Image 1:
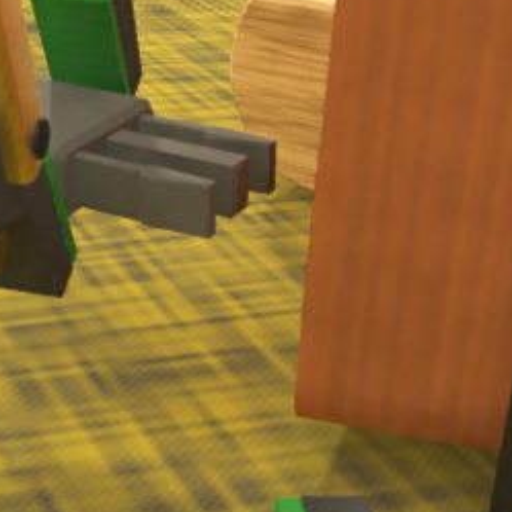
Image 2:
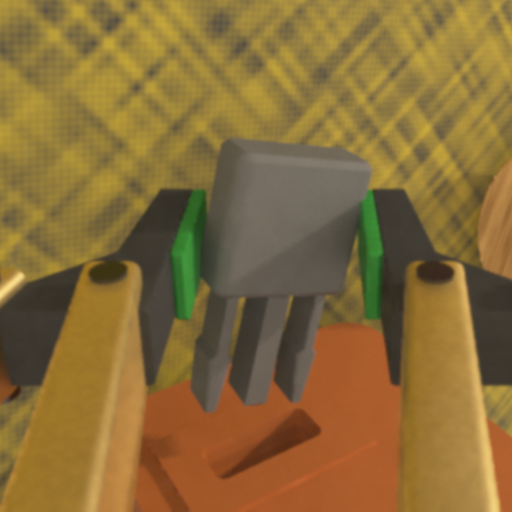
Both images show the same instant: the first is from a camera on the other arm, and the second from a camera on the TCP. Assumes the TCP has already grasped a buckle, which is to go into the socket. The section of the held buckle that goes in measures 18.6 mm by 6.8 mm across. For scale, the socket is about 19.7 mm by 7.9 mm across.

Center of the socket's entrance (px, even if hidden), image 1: [336, 192]
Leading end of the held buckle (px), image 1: [243, 188]
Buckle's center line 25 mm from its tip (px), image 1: [74, 150]
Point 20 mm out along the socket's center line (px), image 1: [176, 171]
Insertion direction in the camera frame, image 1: [0.94, 0.18, -0.28]
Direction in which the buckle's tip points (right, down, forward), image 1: [0.82, 0.29, -0.49]
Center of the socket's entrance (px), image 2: [262, 441]
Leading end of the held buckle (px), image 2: [245, 394]
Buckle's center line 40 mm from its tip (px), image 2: [298, 156]
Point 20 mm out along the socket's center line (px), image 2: [259, 341]
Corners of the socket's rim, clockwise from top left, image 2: [198, 451], [299, 406], [324, 432], [220, 482]
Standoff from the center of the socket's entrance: 10.8 mm
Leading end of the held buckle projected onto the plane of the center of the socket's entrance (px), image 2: [248, 447]
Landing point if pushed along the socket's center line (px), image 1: [331, 200]
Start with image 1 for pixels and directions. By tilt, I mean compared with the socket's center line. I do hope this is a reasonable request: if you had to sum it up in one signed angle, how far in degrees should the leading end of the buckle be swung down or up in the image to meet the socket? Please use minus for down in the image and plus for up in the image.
+5°
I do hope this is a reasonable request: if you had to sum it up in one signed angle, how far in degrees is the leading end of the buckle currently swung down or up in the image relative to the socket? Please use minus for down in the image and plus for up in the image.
-5°
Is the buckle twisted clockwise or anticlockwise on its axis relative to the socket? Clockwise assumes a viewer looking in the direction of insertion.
Clockwise
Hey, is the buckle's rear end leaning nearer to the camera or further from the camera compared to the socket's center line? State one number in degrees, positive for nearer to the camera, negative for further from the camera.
-15
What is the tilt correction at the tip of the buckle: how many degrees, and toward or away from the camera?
15° away from the camera
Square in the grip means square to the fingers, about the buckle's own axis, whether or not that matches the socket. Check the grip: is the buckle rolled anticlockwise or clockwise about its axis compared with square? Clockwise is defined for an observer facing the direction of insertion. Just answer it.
Anticlockwise
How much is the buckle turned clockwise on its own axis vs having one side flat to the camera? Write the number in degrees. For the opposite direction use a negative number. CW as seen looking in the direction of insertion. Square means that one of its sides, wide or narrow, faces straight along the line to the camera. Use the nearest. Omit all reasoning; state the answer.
+26
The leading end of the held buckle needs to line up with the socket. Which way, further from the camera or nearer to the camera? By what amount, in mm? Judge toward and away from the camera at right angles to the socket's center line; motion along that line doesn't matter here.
Further, 2.6 mm
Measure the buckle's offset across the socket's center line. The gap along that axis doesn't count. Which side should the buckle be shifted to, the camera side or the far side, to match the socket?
The far side, 2.6 mm.
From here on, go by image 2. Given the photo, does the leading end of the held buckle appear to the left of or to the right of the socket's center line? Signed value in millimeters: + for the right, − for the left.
-2.5
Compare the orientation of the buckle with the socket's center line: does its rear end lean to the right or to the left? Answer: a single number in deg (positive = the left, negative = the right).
-13
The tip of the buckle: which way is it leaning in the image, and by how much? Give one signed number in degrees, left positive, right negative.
13°
